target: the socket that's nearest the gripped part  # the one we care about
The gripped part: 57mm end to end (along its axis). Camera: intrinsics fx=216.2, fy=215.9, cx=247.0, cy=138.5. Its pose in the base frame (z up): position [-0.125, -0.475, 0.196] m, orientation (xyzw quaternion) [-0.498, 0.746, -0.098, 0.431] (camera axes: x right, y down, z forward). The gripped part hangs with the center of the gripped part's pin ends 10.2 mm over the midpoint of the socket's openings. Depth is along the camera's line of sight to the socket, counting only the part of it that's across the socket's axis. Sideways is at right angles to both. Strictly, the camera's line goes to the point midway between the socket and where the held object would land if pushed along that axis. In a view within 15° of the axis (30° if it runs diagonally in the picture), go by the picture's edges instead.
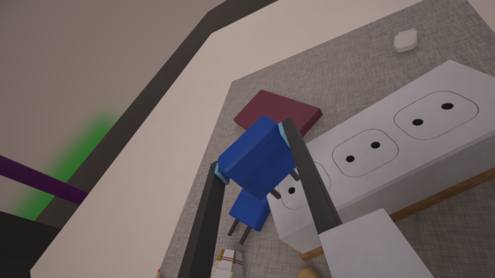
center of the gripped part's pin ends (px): (288, 187)
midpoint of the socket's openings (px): (302, 184)
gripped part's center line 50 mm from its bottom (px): (250, 148)
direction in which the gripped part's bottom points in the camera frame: [0.56, 0.60, 0.58]
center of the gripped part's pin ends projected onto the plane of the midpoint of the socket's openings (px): (294, 193)
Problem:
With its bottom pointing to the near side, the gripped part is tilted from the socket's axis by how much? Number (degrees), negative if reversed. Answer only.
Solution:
2
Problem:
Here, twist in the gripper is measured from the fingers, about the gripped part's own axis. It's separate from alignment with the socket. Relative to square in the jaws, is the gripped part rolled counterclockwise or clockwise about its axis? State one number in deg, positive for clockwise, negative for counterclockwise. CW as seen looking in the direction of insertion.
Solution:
-21
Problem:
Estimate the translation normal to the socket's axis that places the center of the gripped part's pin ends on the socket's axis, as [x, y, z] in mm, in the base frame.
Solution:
[4.1, -8.5, 0.0]
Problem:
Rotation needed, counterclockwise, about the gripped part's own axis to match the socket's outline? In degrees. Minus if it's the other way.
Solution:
-18
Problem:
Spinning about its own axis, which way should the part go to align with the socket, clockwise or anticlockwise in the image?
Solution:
It should go clockwise.
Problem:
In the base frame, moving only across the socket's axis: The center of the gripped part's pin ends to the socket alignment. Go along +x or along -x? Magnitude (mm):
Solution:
+x, 4.1 mm
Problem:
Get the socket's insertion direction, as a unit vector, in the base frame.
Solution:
[0.00, 0.00, -1.00]
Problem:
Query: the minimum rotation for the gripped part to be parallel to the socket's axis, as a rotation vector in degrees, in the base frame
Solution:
[0, -2, 0]
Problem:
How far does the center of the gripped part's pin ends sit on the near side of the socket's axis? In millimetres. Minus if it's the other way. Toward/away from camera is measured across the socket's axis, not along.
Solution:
1.0
